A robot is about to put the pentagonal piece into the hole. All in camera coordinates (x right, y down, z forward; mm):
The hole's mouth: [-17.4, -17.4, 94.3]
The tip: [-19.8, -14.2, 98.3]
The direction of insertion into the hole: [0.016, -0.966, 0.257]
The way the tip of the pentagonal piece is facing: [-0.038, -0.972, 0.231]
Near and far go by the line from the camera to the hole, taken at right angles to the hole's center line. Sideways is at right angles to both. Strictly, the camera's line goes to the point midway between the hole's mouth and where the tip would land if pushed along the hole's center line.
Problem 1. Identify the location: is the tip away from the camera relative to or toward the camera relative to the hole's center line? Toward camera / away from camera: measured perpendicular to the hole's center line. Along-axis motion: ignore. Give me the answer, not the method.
away
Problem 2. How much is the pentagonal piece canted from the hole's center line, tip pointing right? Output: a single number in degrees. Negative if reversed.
-3.3
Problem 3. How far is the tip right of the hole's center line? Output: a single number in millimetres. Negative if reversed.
-1
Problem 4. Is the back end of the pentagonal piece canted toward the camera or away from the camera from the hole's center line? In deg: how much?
away, 0.8°
